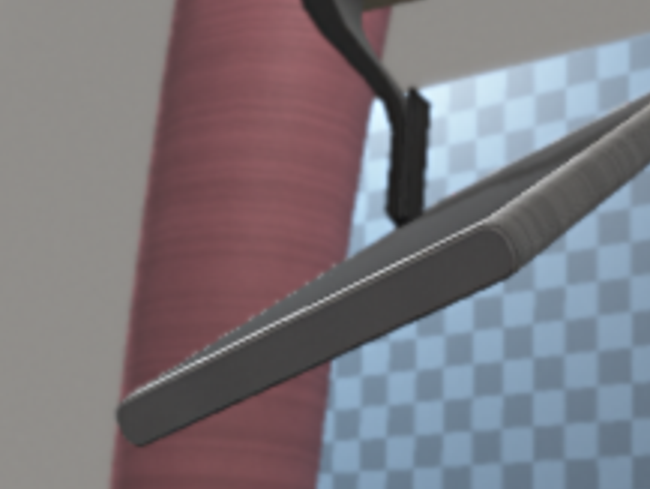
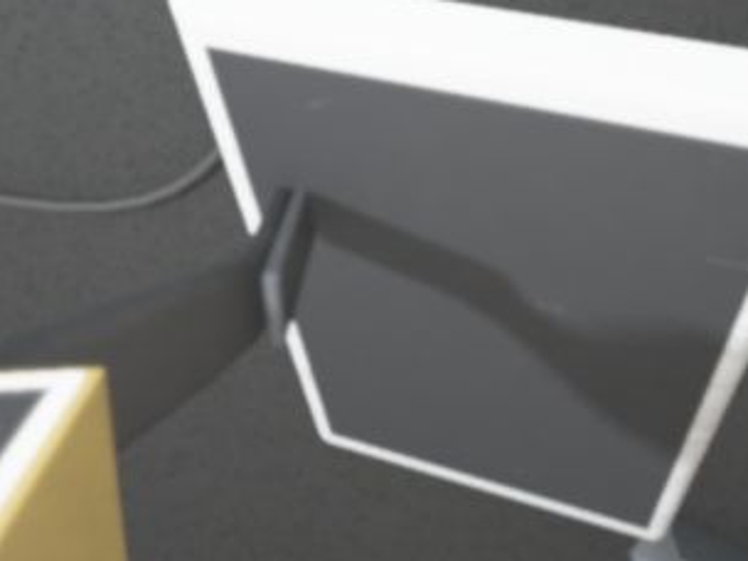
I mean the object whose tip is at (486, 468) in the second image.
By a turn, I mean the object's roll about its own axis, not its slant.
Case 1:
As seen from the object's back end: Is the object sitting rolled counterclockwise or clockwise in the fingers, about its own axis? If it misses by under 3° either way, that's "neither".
Clockwise
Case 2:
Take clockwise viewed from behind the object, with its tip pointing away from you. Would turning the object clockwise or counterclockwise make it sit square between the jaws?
Counterclockwise
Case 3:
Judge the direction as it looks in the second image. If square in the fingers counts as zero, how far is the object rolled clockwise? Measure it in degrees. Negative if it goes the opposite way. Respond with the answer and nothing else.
+18.0
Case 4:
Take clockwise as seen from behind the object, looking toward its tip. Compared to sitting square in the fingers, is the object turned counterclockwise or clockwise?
Clockwise
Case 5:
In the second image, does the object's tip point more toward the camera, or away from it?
Away
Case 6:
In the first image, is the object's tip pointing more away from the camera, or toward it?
Toward
